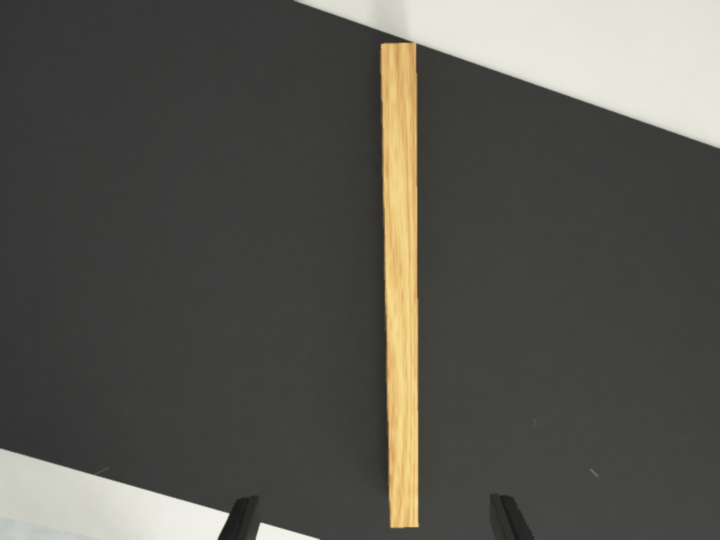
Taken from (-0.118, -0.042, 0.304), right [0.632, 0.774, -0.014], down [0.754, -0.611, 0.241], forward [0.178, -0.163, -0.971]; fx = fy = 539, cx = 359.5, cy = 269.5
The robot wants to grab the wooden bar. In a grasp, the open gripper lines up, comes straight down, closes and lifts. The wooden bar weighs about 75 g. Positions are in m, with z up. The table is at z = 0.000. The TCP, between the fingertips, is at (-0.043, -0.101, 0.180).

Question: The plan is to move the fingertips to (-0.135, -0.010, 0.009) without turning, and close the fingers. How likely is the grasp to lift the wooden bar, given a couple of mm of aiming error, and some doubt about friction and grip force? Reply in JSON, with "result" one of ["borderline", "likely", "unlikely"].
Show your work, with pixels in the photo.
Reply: Open fingertips: (338, 71) and (456, 68)
Their height above the table: 0.009 m
Way in: clear.
The fingers overlap it by 0.019 m from their tips.
Width at the pads: 0.015 m
Once gripped, the pads press on it head-on.
Weight: about 75 g
Center of mass: (400, 304), 0.125 m horizontally from the middle of where it's gripped
The pads can hold that.
Answer: {"result": "likely"}

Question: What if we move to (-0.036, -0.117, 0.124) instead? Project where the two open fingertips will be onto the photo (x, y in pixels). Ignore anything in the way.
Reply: (269, 442) and (432, 440)
